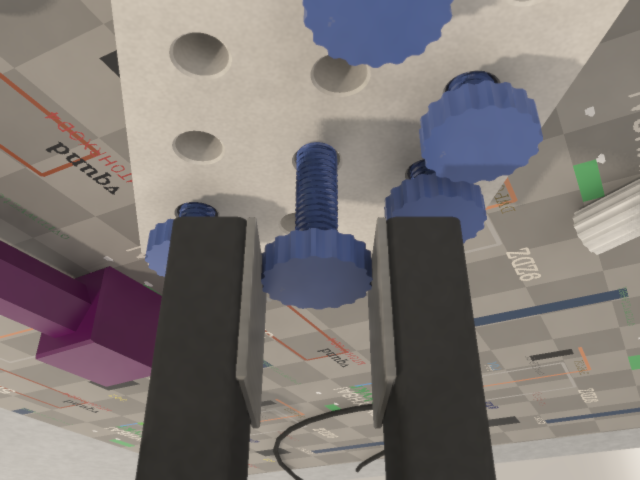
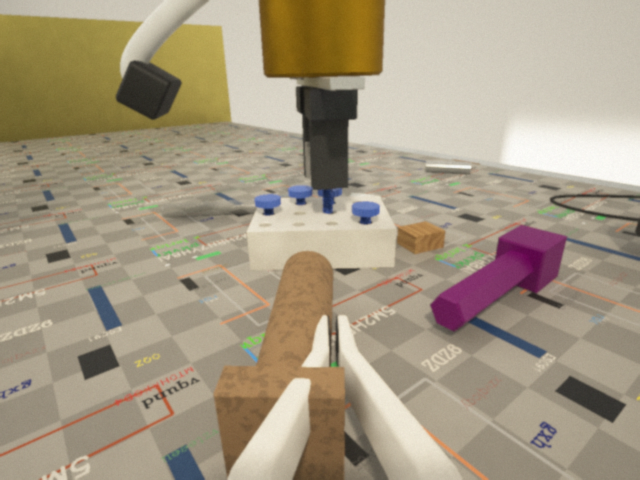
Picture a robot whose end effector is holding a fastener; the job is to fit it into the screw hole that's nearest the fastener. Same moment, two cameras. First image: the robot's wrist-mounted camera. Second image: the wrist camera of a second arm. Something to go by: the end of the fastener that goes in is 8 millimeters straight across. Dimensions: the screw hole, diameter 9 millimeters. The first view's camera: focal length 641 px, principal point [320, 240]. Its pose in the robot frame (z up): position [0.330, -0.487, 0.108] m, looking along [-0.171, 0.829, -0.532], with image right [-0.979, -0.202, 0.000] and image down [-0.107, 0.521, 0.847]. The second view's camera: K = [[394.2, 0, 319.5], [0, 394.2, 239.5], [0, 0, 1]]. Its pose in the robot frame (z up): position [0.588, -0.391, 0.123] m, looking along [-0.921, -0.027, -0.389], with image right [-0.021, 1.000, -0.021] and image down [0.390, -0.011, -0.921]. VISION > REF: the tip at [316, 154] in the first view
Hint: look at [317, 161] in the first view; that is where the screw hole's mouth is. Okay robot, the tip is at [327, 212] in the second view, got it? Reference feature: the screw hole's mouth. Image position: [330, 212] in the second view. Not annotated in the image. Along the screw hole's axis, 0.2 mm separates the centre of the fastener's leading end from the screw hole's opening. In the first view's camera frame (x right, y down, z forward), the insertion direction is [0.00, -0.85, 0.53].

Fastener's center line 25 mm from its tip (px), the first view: [316, 266]
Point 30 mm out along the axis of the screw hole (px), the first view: [316, 298]
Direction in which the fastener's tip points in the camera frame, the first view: [0.00, -0.85, 0.53]
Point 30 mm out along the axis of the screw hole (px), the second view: [330, 172]
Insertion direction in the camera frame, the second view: [0.02, 0.92, 0.39]
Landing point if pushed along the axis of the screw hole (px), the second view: [327, 212]
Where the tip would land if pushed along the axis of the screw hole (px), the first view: [316, 153]
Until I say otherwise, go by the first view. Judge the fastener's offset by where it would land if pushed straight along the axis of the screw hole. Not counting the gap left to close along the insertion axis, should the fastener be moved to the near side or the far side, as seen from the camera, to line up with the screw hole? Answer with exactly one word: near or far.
far
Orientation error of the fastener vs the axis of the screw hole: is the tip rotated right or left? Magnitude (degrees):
0°
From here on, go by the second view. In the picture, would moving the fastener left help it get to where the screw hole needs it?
No
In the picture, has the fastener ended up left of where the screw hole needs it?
Yes
